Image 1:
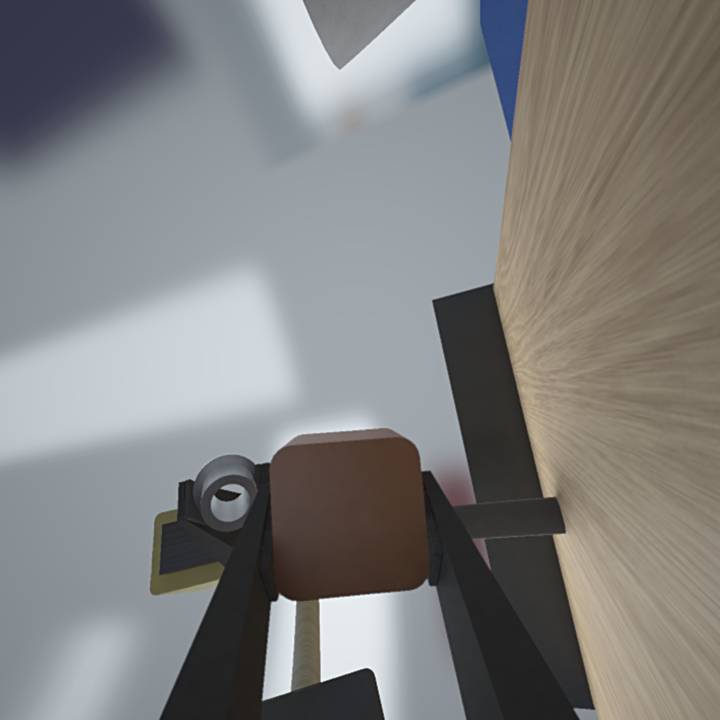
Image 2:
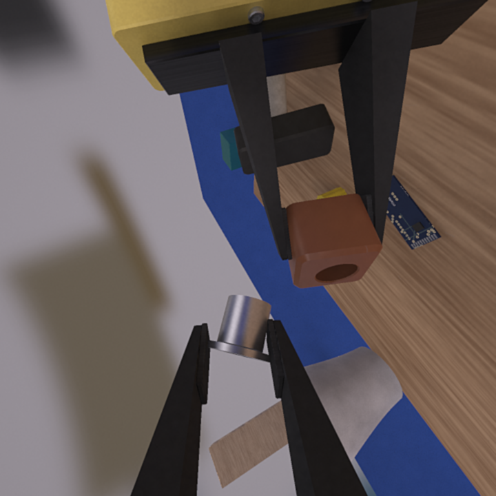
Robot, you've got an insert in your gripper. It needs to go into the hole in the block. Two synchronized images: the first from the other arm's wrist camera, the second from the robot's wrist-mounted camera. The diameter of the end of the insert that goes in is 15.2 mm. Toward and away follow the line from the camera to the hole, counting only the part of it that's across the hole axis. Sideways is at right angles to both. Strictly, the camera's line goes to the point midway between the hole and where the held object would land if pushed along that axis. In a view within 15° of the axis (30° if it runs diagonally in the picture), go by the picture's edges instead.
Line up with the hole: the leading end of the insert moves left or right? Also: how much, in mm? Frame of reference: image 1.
Right, 24.3 mm

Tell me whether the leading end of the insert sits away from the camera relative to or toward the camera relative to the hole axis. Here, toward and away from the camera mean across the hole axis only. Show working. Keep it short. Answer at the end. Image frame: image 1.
Image 1: leading end at [230, 502], hole at [351, 477]
Image 2: leading end at [249, 302], hole at [336, 274]
Let g be the gap along the axis, d the offset away from image 1's camera, and s the offset to the right in image 1
s ≈ -24.3 mm
In image 1 it looks -1.9 mm out along the axis: 0.21 g - 0.77 d - 0.6 s = -1.9
In image 2 it looks 2.1 mm out along the axis: 0.93 g - 0.35 d - 0.11 s = 2.1
Solving: g = 8.3 mm, d = 23.7 mm
=> Away

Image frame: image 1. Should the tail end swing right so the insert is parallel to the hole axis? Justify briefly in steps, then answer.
Leading end at [230, 502]
10 mm back along its center line: [229, 492]
If it were straight, that would be at [241, 493]
The difference has a component of 10.1 px left
At about 3.32 px/mm, that's 10.1 / 3.32 = 3.0 mm
Its tail end leans asin(3.0 / 10) = 17° that way, so its leading end points right
=> Yes
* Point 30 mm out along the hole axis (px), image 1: [349, 458]
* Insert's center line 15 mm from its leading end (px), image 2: [239, 347]
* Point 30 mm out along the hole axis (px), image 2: [363, 360]
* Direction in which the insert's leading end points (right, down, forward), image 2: [0.22, -0.89, 0.40]
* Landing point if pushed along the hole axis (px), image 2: [247, 279]
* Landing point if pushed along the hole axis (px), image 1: [220, 512]
